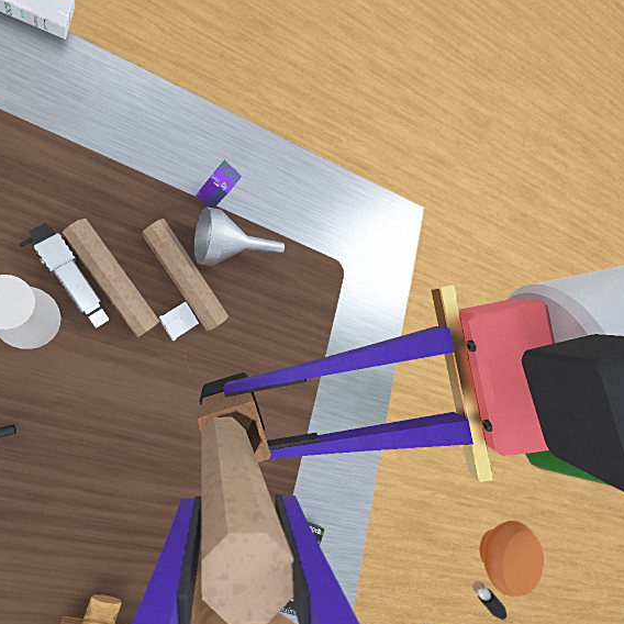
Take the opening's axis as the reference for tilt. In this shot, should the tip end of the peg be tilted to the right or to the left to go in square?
It should be tilted to the right.

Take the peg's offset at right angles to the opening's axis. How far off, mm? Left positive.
4 mm

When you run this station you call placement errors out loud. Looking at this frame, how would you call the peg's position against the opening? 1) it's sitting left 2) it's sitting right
1
